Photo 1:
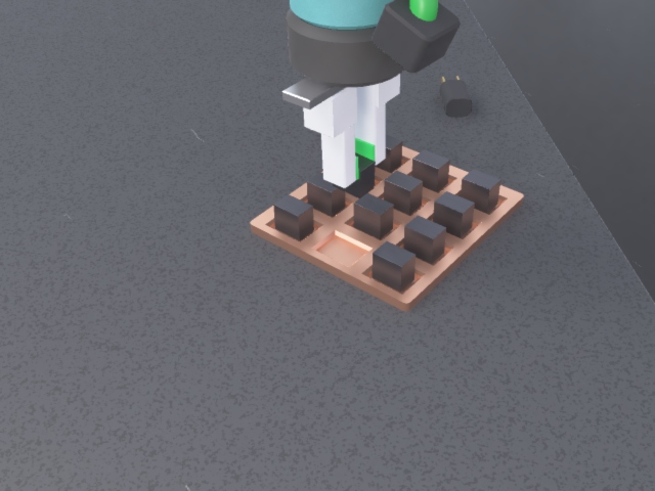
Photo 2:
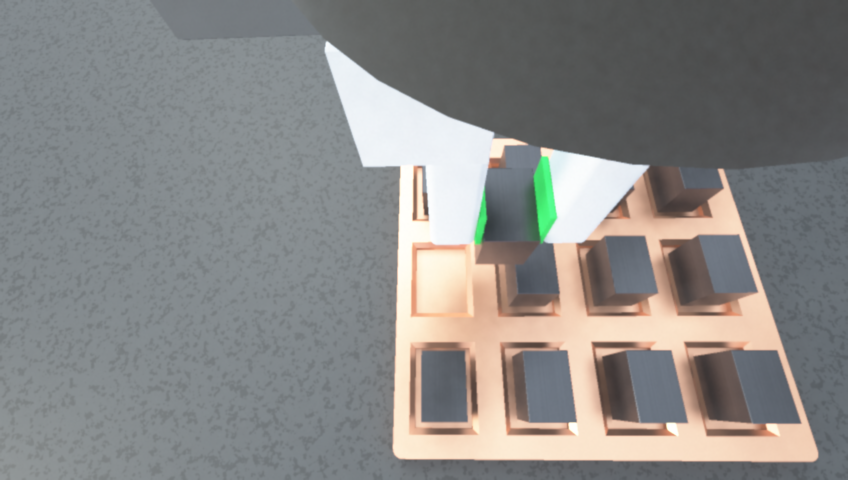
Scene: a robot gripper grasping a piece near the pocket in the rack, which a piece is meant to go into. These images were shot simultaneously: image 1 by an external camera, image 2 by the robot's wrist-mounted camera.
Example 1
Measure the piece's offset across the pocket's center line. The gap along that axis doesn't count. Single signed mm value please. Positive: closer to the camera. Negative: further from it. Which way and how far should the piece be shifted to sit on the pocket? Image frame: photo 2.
8
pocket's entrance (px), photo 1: (341, 248)
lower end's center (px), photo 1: (353, 187)
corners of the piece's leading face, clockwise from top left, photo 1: (332, 186), (346, 176), (373, 188), (359, 199)
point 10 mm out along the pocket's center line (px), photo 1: (341, 236)
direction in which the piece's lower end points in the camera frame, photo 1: [-0.01, 0.78, 0.63]
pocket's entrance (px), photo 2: (441, 277)
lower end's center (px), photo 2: (496, 231)
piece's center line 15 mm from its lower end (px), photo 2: (505, 212)
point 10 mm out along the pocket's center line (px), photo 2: (441, 270)
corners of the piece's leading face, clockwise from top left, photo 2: (472, 200), (517, 200), (522, 264), (475, 264)
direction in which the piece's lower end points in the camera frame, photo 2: [0.01, 0.35, 0.94]
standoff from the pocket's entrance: 37 mm
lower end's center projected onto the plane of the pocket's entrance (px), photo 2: (484, 267)
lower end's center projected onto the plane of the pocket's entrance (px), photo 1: (353, 232)

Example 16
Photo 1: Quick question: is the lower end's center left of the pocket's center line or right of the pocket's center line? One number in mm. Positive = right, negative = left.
8

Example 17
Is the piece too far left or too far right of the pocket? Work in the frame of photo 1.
right
